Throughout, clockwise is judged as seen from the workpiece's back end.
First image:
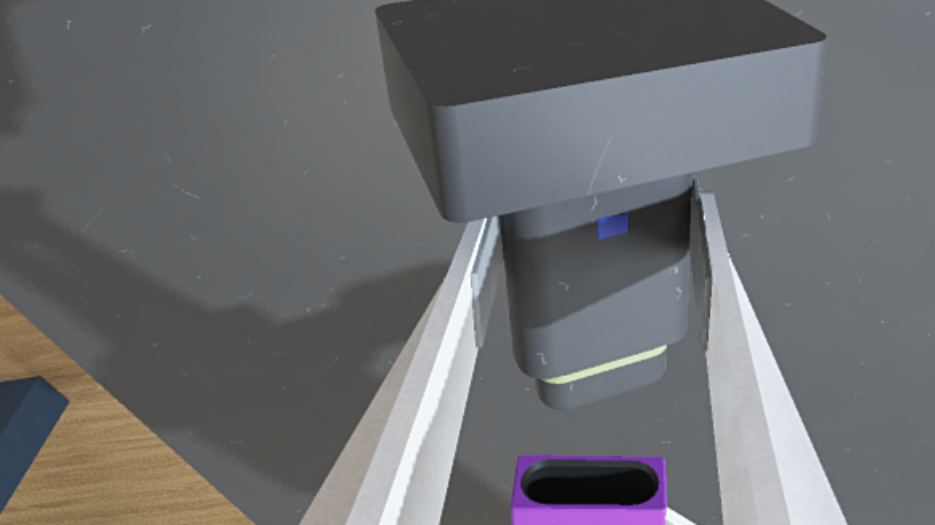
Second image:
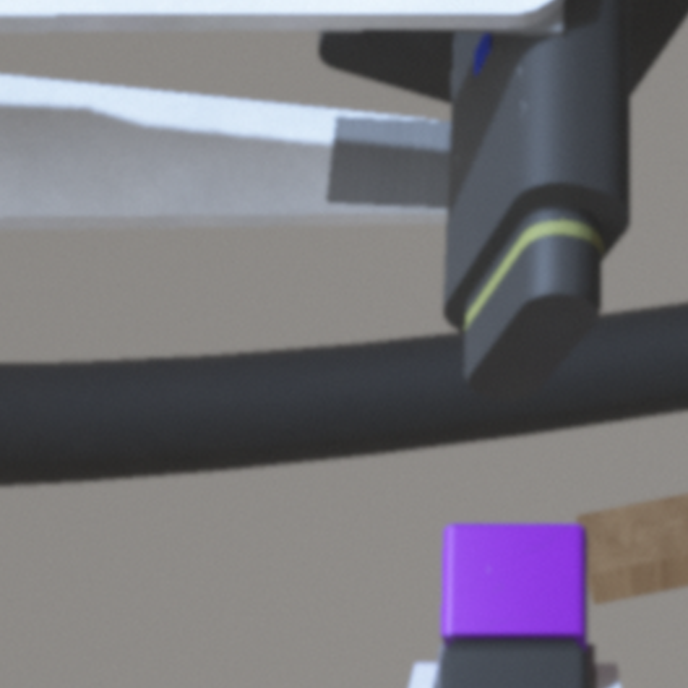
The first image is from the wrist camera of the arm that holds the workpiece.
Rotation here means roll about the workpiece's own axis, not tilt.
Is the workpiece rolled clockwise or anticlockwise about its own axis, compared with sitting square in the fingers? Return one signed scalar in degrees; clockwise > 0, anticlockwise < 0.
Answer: -23.6
